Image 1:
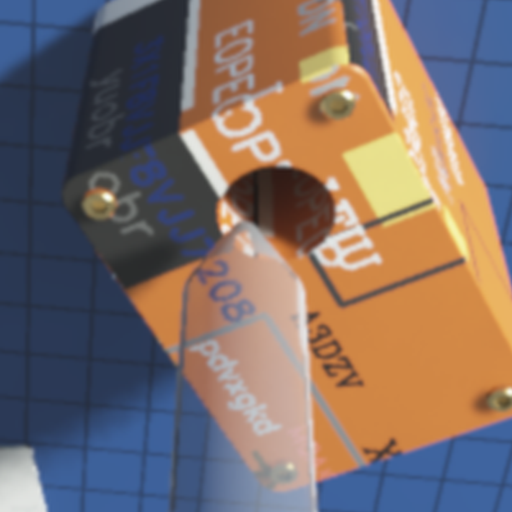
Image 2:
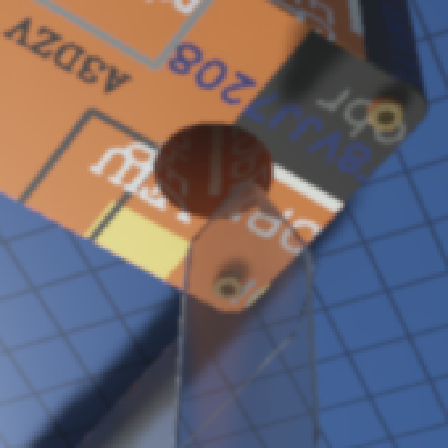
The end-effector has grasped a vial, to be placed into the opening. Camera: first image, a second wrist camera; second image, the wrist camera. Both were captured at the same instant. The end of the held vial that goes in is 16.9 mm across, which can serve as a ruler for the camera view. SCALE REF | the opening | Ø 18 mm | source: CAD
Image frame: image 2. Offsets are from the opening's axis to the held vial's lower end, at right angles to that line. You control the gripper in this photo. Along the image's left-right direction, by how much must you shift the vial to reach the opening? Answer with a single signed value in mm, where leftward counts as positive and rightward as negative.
+5.1 mm

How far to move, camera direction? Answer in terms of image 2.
1.3 mm away from the camera.
